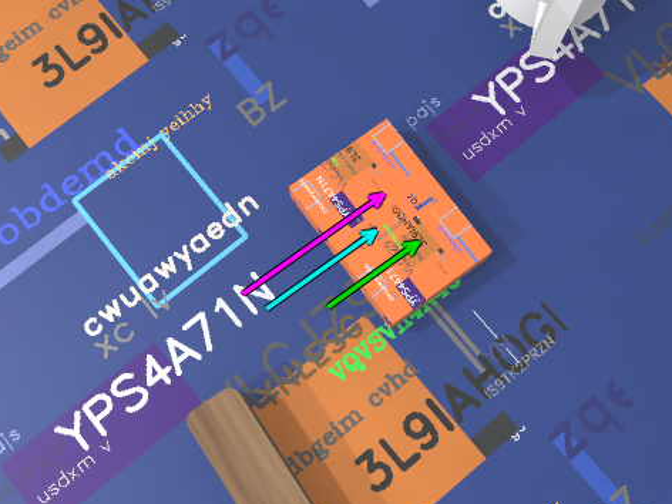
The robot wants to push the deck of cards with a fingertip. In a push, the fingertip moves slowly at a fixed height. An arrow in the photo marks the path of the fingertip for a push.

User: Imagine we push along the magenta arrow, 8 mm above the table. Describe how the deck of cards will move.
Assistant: It slides, and turns clockwise by about 50° (seen from above).
